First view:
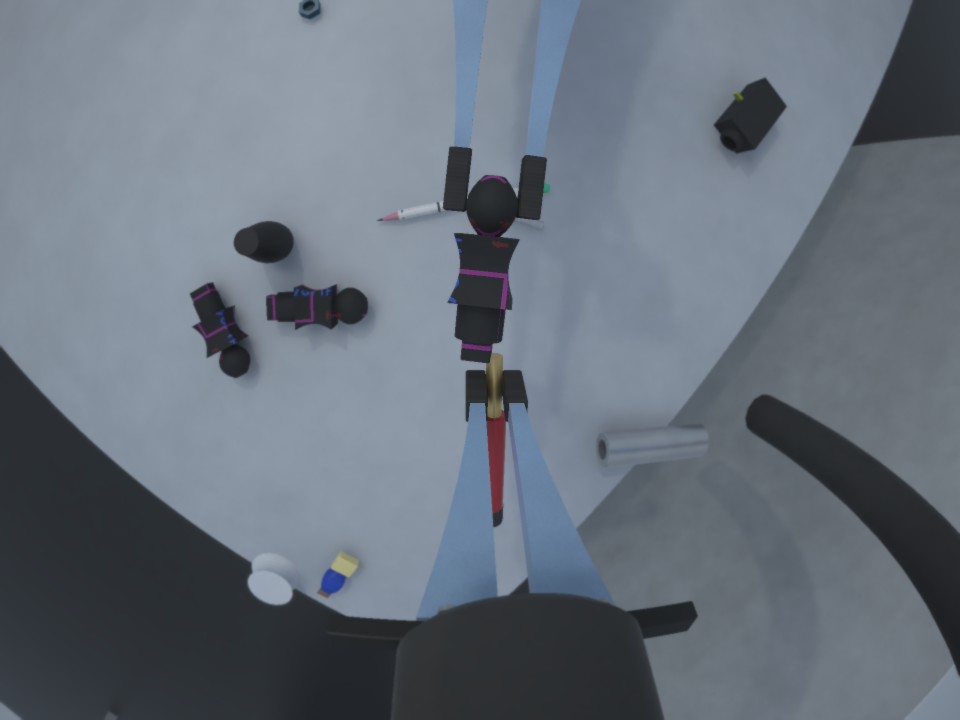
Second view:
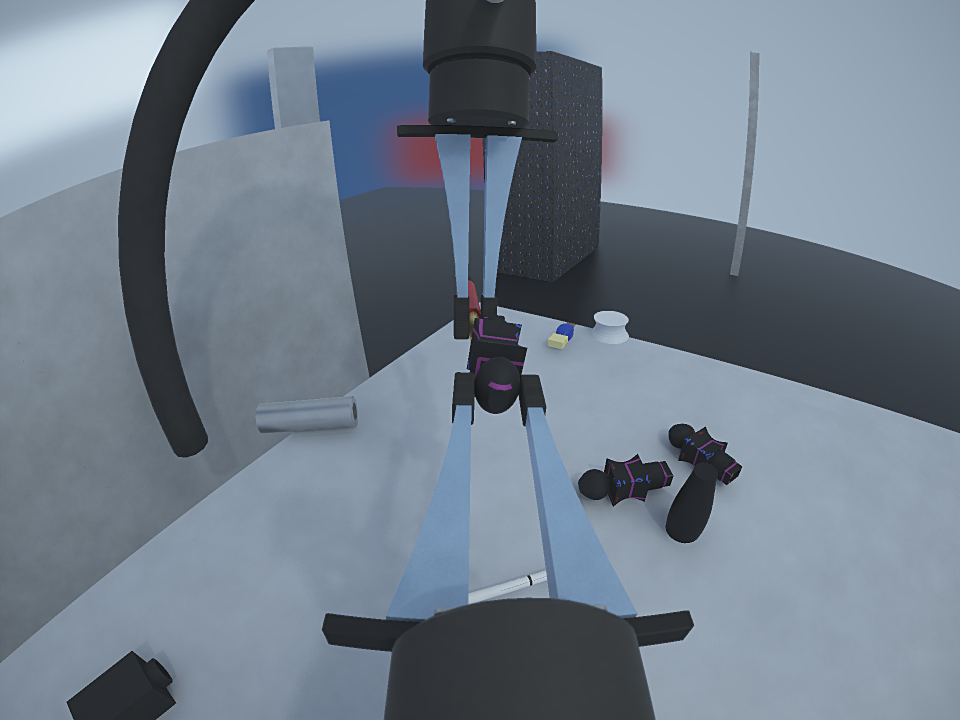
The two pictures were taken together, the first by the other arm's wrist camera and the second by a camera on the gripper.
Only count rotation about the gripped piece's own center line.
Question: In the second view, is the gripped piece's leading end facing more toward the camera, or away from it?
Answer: away
